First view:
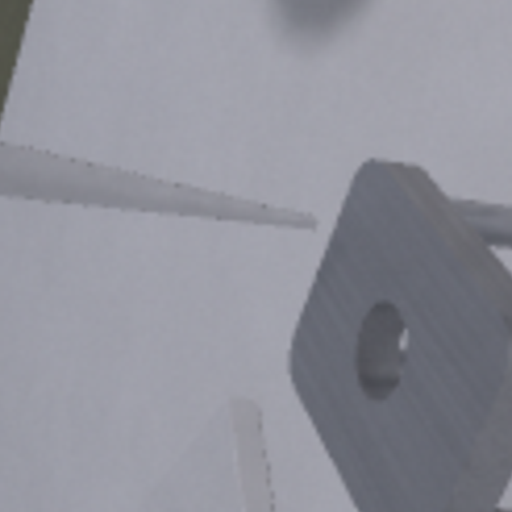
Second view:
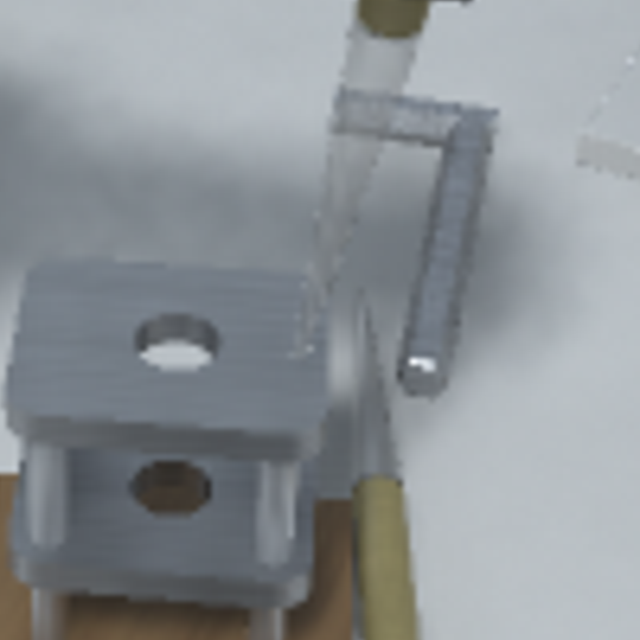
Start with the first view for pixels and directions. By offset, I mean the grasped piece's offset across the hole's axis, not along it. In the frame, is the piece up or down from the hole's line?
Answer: It's up from the line in the frame.

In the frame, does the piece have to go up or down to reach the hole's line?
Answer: It has to go down in the frame.

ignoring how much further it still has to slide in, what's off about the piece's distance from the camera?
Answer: it's too far

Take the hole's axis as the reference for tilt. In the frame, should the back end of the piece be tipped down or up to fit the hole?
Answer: down

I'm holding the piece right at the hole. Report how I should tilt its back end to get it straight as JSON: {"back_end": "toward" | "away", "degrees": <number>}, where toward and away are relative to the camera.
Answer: {"back_end": "toward", "degrees": 8.1}
